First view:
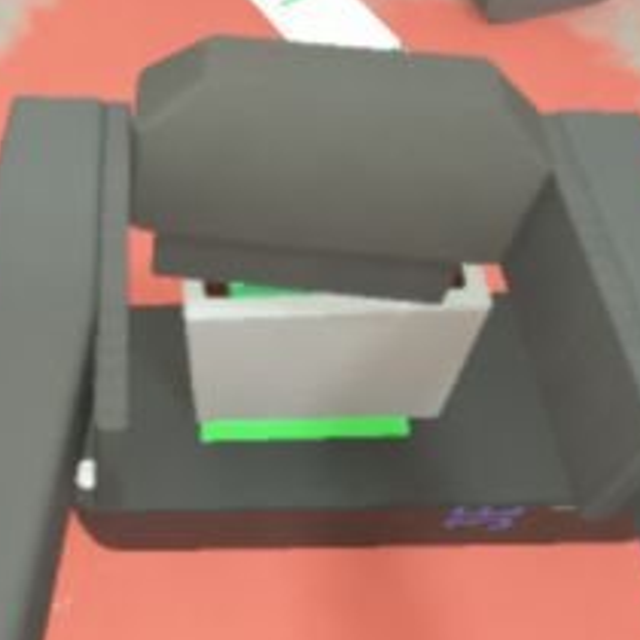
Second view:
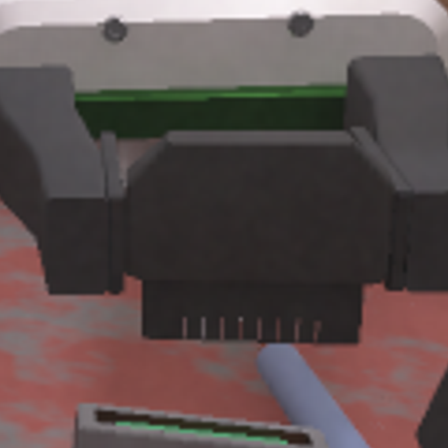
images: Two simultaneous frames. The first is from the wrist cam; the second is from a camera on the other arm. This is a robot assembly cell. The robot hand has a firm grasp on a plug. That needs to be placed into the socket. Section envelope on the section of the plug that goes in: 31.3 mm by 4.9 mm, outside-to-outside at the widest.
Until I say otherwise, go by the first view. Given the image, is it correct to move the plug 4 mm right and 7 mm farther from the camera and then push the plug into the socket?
No. Tilt the plug's top 5° left and 8° closer to the camera, pivoting on its bottom. Twist it 5° counterclockwise, as seen from its top. Then make that move, and push it straight in.
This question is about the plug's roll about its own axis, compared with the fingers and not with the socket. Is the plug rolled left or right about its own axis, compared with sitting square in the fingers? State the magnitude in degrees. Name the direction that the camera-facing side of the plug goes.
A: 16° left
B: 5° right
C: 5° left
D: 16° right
C
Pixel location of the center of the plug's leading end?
(294, 273)
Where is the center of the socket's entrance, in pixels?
(331, 274)
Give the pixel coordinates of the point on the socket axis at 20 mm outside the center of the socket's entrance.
(345, 187)
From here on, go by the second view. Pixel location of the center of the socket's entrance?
(202, 427)
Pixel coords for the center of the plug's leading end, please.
(248, 335)
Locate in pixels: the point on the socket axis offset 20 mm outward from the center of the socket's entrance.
(222, 300)
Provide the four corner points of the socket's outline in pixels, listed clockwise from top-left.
(93, 408), (307, 432), (314, 447), (95, 422)
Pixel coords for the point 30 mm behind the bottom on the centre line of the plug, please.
(257, 144)
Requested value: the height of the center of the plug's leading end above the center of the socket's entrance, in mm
13 mm
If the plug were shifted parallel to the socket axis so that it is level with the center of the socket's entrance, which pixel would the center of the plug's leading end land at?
(235, 416)
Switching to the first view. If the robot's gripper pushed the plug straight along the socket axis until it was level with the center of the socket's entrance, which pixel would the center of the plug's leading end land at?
(289, 323)
